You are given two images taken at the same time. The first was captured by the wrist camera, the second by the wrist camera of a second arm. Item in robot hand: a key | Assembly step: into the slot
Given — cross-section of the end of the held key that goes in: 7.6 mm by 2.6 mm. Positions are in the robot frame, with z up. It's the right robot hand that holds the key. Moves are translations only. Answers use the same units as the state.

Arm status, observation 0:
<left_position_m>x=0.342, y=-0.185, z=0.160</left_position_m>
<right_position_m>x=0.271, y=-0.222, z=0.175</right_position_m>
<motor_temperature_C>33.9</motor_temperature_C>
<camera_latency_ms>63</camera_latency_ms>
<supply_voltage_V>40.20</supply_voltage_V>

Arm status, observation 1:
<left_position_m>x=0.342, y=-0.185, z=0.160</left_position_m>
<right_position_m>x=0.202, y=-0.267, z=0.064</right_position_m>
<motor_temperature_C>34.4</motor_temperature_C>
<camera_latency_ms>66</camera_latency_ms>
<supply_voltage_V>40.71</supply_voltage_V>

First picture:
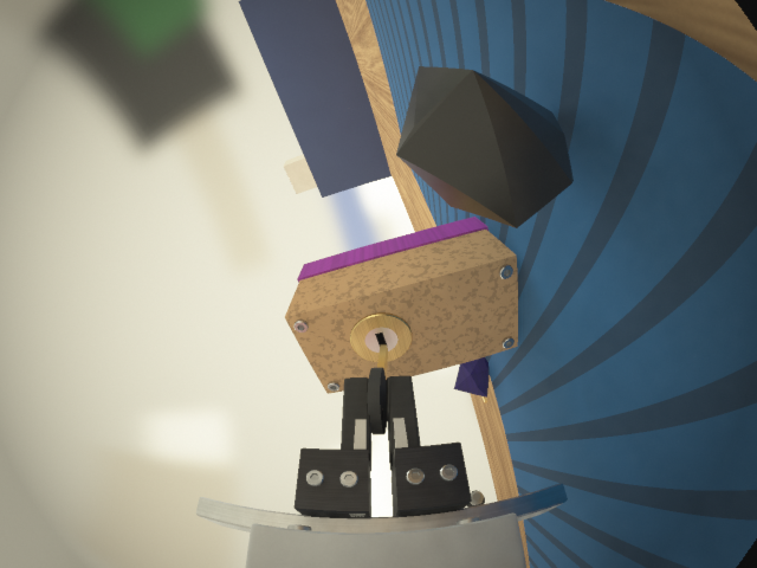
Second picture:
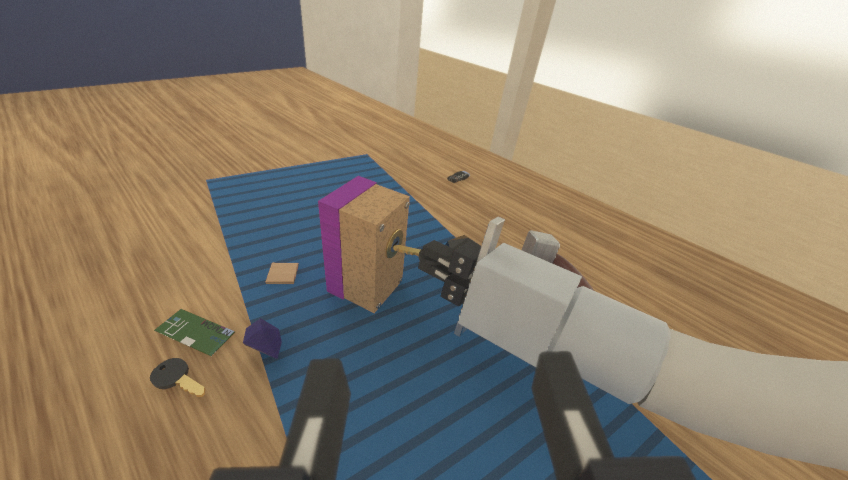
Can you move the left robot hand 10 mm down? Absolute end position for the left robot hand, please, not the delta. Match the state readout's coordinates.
x=0.342, y=-0.185, z=0.150
